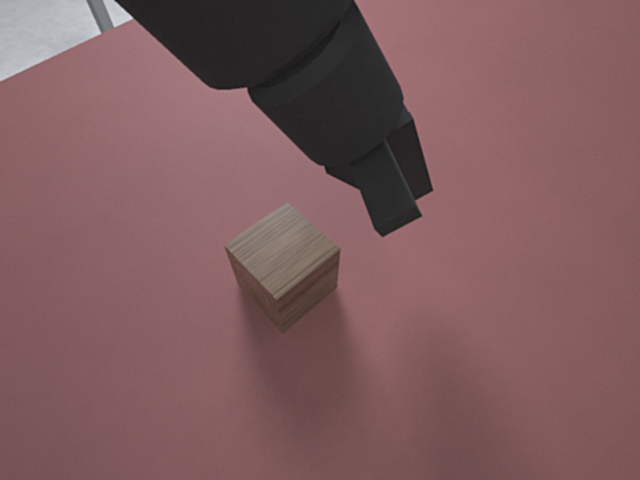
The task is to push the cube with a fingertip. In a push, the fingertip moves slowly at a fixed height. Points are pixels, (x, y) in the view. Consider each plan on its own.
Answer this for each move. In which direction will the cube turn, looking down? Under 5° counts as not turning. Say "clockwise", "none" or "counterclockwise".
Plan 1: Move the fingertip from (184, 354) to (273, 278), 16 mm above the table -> none
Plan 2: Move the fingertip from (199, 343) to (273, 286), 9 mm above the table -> none
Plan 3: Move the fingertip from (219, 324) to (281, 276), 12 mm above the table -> none
